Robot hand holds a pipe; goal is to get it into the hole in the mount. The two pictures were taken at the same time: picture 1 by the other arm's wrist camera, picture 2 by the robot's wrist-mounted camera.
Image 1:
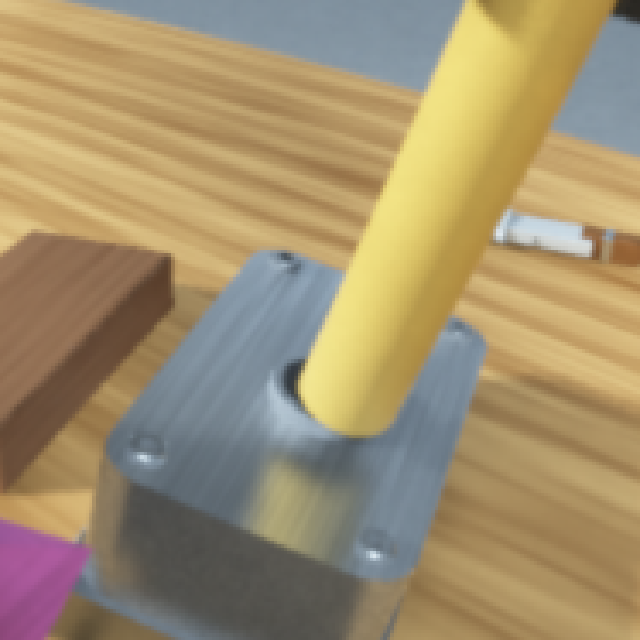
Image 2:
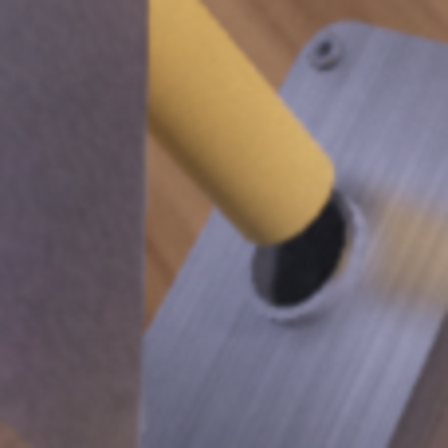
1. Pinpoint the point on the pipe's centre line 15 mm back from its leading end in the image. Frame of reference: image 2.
[220, 120]
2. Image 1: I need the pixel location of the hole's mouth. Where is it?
[329, 388]
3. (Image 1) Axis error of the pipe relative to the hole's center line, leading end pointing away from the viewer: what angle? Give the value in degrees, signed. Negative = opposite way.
+11
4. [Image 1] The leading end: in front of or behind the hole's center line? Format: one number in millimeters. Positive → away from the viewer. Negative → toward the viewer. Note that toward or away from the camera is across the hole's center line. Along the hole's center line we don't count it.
-5.1
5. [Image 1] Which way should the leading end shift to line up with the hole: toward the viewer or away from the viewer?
Away
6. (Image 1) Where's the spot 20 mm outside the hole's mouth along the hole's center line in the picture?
[373, 267]
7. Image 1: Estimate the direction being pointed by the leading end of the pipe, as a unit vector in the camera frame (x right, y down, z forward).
[-0.28, 0.67, 0.69]
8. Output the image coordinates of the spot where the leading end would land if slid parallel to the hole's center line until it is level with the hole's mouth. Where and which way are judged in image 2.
[300, 206]
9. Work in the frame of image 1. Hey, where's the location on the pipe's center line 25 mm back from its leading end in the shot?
[414, 261]
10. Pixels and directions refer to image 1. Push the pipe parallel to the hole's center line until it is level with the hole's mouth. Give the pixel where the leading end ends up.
[341, 414]
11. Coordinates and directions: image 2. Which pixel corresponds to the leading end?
[285, 196]
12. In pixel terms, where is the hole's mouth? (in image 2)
[298, 250]
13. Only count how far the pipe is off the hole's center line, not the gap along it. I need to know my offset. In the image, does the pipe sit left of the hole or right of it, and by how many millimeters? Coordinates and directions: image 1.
Right of it, 2.8 mm
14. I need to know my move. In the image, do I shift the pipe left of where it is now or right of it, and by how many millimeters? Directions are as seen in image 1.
Left of it, 2.8 mm
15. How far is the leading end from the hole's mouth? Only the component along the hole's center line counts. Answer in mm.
3.2 mm
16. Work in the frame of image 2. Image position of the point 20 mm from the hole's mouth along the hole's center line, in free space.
[199, 182]
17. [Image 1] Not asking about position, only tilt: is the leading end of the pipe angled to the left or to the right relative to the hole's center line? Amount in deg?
4 deg left
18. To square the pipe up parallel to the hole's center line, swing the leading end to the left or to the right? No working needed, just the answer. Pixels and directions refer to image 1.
Right
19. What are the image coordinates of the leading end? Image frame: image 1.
[348, 396]
